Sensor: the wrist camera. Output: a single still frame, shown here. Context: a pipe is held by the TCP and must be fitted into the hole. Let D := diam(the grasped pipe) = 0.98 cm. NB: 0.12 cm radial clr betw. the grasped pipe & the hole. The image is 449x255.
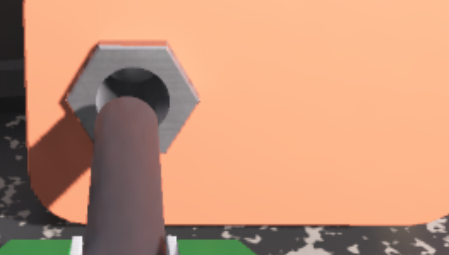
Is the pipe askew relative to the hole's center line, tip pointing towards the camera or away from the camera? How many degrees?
0°

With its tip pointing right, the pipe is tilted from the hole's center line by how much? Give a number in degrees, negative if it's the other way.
0
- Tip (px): (126, 125)
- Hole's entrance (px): (132, 101)
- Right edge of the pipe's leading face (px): (158, 125)
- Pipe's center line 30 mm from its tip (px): (125, 235)
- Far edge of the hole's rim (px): (133, 135)
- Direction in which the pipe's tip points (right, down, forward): [0.01, -0.24, 0.97]
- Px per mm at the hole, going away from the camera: 5.6
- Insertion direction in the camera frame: [0.00, -0.24, 0.97]
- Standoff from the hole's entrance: 9.1 mm
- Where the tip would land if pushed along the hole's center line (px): (126, 101)
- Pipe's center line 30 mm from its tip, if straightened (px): (126, 234)
